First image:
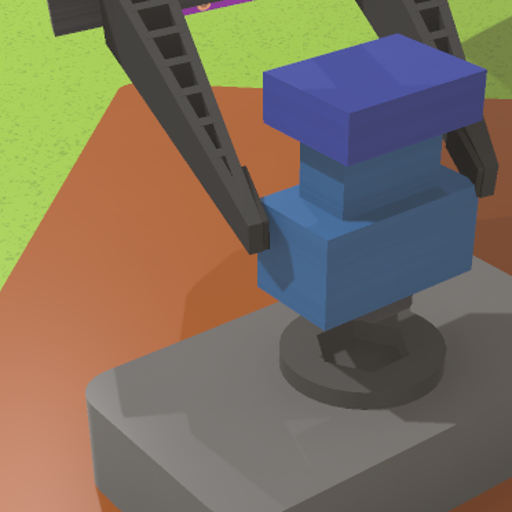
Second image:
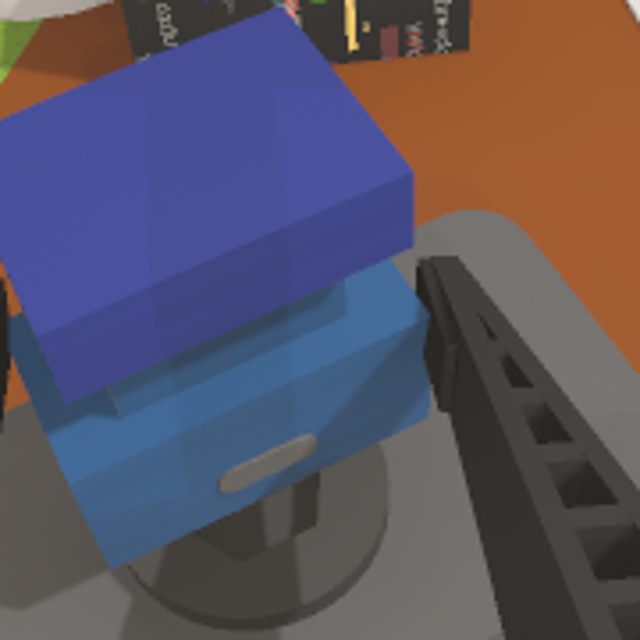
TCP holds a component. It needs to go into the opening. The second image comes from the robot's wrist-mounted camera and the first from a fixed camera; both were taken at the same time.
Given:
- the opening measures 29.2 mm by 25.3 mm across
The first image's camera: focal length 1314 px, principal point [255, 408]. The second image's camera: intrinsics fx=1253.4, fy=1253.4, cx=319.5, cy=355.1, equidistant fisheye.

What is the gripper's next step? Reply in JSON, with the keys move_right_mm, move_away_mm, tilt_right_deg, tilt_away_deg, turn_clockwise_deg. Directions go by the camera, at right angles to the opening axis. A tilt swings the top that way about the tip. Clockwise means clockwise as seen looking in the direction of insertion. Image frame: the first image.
{"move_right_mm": 0.1, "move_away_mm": 0.1, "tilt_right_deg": 0, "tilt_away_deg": 0, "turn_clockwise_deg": 0}
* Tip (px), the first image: [364, 298]
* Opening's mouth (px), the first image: [362, 345]
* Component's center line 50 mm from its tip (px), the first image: [371, 138]
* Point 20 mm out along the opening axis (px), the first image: [365, 286]
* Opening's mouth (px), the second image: [246, 486]
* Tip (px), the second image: [236, 440]
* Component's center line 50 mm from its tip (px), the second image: [192, 250]
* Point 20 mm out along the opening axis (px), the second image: [233, 428]
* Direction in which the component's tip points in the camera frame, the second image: [0.06, 0.55, 0.83]
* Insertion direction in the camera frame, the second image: [0.06, 0.56, 0.83]
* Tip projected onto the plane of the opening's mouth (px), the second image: [247, 486]
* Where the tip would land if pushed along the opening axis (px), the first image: [362, 345]
